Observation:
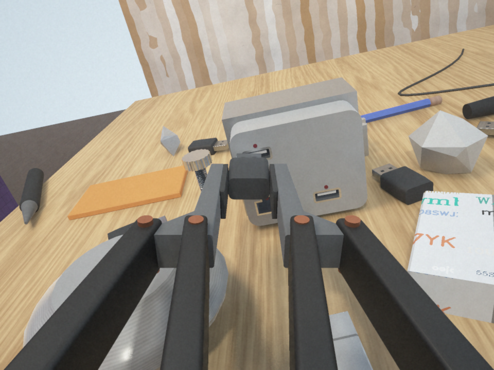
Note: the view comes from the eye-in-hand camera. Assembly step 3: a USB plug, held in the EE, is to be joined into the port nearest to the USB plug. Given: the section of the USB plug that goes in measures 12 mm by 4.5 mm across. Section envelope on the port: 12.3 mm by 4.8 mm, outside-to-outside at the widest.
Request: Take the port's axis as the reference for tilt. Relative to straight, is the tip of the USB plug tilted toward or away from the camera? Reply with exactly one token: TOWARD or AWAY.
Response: AWAY
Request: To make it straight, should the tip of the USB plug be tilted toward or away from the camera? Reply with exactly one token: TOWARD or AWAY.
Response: TOWARD
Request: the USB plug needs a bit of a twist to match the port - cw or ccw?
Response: ccw
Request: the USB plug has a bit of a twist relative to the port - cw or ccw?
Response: cw
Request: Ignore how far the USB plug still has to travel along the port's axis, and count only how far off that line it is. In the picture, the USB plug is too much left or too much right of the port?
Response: Too much left
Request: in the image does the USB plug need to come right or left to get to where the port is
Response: right
